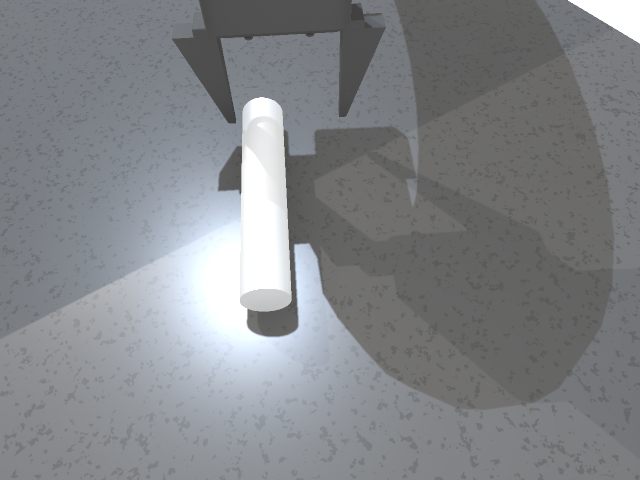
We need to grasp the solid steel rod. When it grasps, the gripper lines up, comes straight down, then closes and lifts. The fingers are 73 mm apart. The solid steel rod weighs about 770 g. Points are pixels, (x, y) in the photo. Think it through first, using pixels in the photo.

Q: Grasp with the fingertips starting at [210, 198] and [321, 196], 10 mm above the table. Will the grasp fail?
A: Way in: clear.
The fingers overlap it by 19 mm from their tips.
Width at the pads: 29 mm
Once gripped, the pads press on it head-on.
Weight: about 770 g
Center of mass: [264, 194], 2 mm horizontally from the middle of where it's gripped
The pads can hold that.
Answer: No
